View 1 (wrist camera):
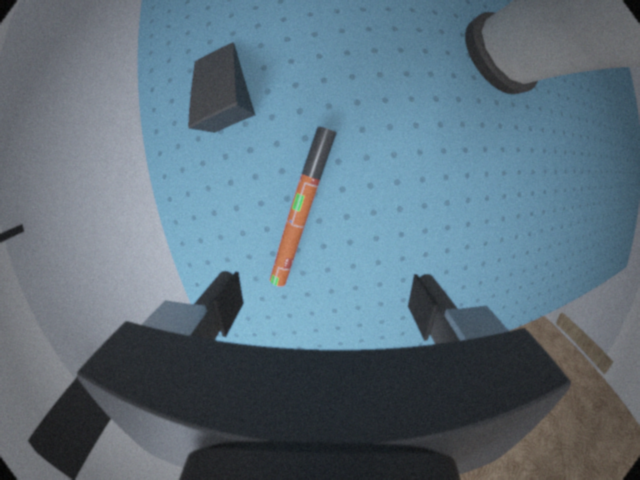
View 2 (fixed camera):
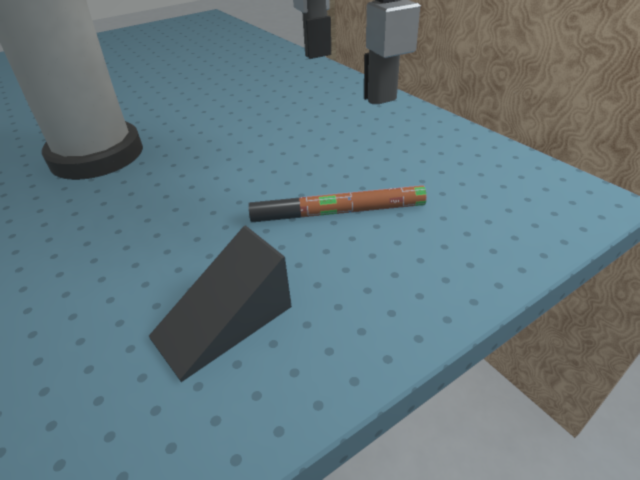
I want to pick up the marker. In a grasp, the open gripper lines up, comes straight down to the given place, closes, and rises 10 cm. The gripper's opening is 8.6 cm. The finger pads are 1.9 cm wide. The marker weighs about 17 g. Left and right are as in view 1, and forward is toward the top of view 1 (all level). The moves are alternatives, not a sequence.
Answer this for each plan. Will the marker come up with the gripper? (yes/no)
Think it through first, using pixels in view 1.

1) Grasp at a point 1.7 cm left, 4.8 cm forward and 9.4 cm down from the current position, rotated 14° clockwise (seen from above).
Open fingertips: [256, 165] and [357, 190]
Their height above the table: 0.6 cm
Way in: clear.
The fingers overlap it by 1.0 cm from their tips.
Width at the pads: 1.6 cm
Once gripped, the pads press on it head-on.
Weight: about 17 g
Center of mass: [299, 210], 2.9 cm horizontally from the middle of where it's gripped
The pads can hold that.
Answer: yes

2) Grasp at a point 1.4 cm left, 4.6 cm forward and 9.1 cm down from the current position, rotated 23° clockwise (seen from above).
Open fingertips: [260, 160] and [358, 200]
Their height above the table: 0.9 cm
Way in: clear.
The fingers overlap it by 0.7 cm from their tips.
Width at the pads: 1.6 cm
Once gripped, the pads press on it about 5° from head-on.
Weight: about 17 g
Center of mass: [299, 210], 2.8 cm horizontally from the middle of where it's gripped
The pads can hold that.
Answer: yes
